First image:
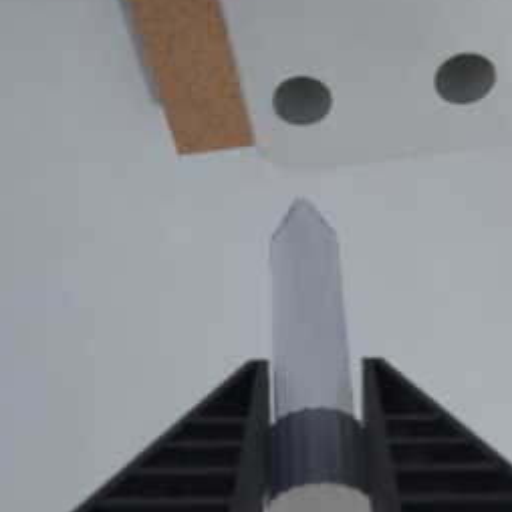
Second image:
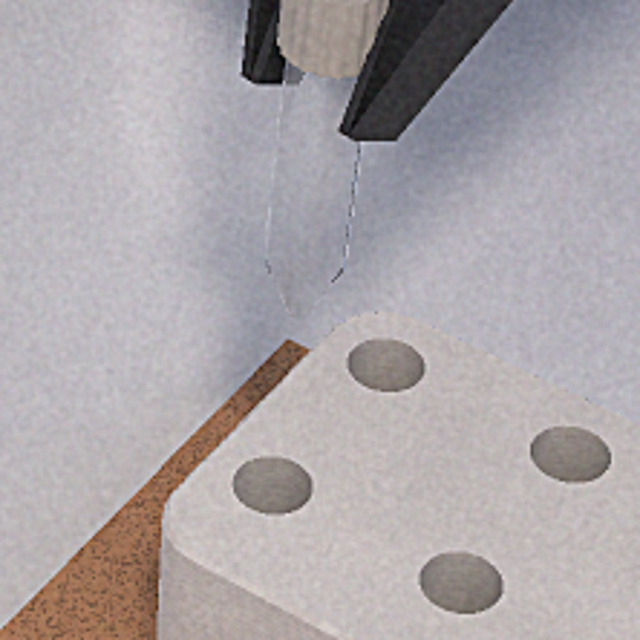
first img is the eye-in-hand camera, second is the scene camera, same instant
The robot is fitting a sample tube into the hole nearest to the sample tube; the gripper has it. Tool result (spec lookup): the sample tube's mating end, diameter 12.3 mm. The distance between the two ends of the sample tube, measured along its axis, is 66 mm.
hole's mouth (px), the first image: (302, 101)
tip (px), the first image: (301, 203)
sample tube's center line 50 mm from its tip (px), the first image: (314, 421)
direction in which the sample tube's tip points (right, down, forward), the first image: [-0.03, -0.74, 0.67]
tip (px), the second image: (298, 311)
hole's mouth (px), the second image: (272, 485)
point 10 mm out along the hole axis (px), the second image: (276, 441)
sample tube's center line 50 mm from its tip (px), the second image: (329, 58)
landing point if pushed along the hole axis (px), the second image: (284, 475)
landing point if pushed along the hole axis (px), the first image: (301, 90)

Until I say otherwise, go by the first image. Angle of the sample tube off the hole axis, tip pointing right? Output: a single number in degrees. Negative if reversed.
-2

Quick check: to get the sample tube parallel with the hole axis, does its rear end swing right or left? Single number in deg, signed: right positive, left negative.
-2

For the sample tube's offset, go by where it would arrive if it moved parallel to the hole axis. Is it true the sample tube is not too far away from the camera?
Yes

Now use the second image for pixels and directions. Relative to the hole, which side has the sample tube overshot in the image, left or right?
Right

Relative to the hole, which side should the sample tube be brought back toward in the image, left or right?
Left

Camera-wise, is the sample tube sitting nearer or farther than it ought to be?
farther

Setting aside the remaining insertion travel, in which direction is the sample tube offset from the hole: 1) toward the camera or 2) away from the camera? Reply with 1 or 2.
2
